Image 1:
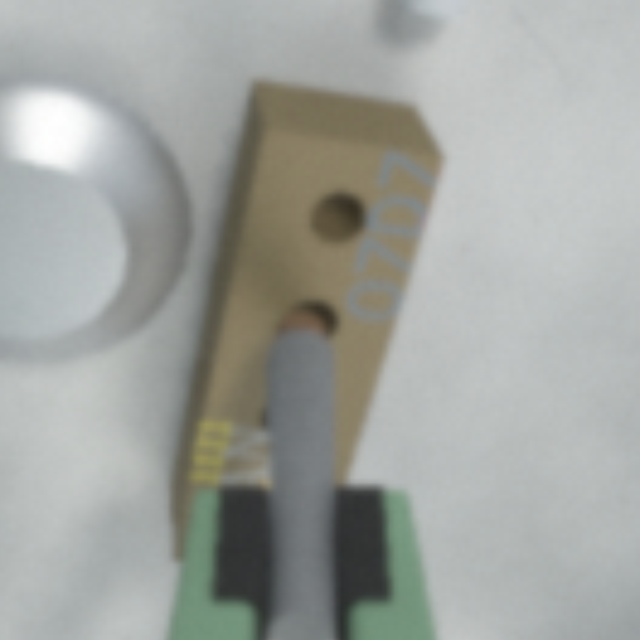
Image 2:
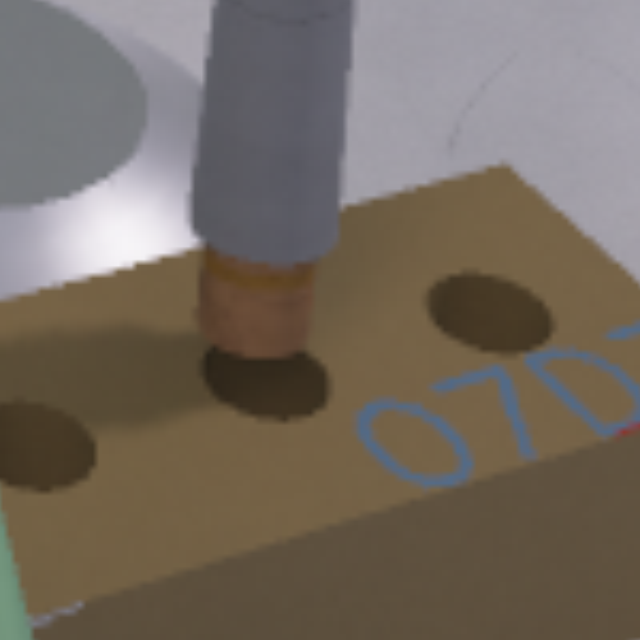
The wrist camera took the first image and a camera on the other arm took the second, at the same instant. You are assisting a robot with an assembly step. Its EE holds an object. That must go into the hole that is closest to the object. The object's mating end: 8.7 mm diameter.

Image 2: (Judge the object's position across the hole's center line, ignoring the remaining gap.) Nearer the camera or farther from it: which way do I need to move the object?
Nearer the camera.
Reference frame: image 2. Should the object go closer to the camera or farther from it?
Closer
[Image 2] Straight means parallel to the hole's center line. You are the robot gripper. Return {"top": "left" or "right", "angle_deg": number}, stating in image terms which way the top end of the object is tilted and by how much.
{"top": "left", "angle_deg": 2.4}
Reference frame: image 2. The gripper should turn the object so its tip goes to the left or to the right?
So the tip goes to the left.
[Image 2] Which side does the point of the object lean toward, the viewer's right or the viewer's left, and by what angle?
The viewer's right, 2.4°
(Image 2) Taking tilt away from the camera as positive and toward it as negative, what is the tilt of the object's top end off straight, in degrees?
+8.0°
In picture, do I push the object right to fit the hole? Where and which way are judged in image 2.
Yes
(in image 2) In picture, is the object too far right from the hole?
No
